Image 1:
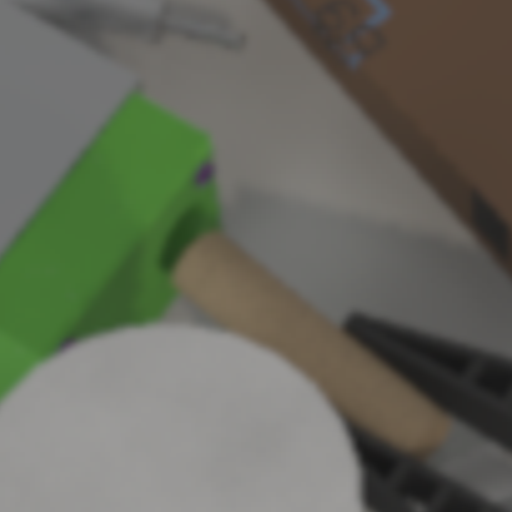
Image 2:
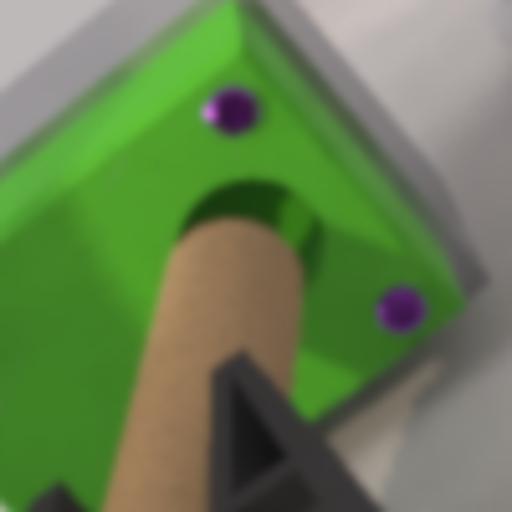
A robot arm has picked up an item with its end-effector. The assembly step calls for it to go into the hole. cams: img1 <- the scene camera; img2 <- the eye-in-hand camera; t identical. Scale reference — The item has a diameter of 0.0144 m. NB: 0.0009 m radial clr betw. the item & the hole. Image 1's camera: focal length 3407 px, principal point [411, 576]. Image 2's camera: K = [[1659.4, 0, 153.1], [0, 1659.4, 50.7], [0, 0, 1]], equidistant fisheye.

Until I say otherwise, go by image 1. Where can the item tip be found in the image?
[198, 259]

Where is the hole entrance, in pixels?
[181, 236]

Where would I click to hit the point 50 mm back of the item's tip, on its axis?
[385, 413]

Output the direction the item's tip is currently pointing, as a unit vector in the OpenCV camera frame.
[-0.74, -0.62, 0.26]

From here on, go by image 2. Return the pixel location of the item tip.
[234, 281]

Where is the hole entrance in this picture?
[251, 248]

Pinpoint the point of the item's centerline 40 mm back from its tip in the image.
[193, 507]

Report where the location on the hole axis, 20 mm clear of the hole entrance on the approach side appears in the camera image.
[262, 324]

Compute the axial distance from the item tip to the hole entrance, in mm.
5.7 mm

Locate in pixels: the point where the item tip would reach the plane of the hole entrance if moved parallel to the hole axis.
[232, 261]

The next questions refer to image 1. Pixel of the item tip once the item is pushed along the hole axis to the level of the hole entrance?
[174, 245]

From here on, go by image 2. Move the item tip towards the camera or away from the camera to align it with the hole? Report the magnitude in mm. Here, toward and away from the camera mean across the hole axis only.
towards, 1.2 mm

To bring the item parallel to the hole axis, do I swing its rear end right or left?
right

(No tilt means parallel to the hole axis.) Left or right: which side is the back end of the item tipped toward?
Left

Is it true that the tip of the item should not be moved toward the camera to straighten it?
Yes

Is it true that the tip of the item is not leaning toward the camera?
No

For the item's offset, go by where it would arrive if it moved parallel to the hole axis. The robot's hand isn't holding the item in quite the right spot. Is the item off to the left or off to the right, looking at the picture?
It's off to the left.

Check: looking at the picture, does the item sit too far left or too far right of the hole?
Too far left
